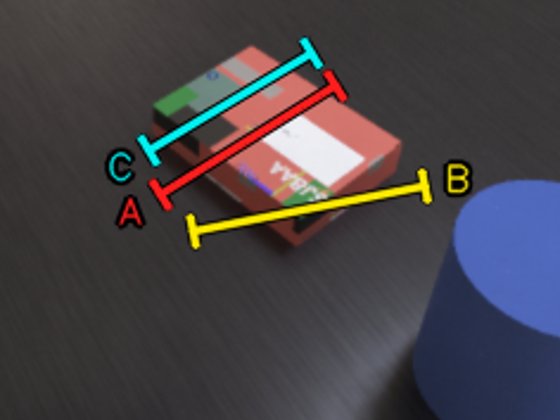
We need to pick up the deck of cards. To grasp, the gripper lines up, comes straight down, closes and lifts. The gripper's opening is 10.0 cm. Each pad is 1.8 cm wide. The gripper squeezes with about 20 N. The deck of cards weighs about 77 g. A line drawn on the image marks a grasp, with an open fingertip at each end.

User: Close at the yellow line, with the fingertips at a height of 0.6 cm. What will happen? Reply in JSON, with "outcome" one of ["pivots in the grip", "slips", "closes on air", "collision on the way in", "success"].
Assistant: {"outcome": "slips"}
